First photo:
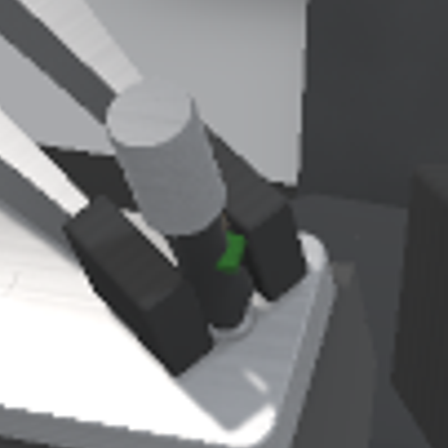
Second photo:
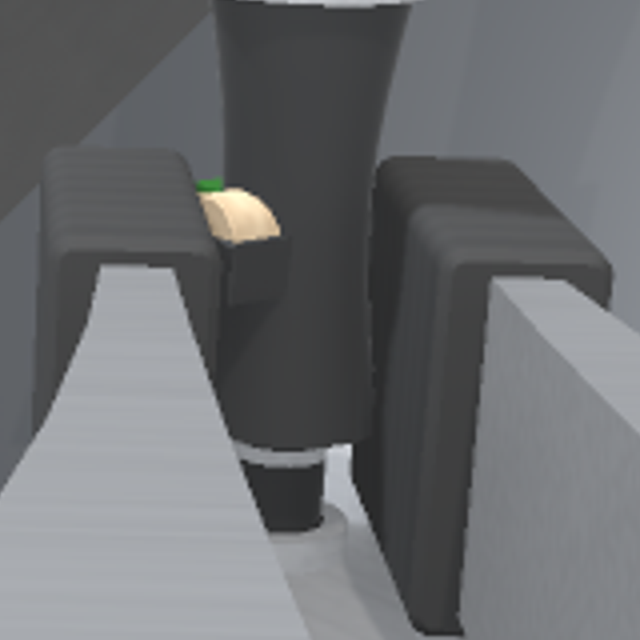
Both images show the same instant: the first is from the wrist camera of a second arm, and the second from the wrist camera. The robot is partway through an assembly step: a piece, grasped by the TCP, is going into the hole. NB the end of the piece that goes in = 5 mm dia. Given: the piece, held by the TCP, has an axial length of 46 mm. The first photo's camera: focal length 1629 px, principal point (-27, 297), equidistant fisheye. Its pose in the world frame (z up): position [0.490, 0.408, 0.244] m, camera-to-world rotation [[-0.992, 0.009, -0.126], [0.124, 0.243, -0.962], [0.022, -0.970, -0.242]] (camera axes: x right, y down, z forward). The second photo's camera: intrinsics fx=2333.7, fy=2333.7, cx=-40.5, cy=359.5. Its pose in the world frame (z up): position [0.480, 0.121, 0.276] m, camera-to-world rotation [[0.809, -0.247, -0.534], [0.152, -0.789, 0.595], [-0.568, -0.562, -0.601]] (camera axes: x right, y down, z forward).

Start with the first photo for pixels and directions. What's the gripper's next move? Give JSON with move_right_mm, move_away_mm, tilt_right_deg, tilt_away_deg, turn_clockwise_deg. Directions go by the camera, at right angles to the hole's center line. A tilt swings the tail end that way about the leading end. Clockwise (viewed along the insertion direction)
{"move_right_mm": 0.1, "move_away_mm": -0.1, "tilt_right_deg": 0, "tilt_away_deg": 0, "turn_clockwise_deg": 0}
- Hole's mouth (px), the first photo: (226, 314)
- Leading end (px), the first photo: (226, 313)
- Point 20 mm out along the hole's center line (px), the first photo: (197, 235)
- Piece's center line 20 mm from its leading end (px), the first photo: (196, 234)
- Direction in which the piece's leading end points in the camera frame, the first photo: [0.32, 0.53, 0.78]
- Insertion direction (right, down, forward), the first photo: [0.32, 0.54, 0.78]
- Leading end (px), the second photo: (274, 513)
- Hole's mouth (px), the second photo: (272, 516)
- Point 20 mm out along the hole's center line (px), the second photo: (296, 149)
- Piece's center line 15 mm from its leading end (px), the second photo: (293, 242)
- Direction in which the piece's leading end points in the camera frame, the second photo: [-0.03, 0.96, 0.29]
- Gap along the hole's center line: 0.2 mm
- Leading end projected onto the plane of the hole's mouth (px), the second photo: (274, 516)
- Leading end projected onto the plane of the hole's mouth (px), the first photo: (226, 314)

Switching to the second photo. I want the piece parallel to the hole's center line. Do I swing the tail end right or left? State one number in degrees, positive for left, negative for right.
0
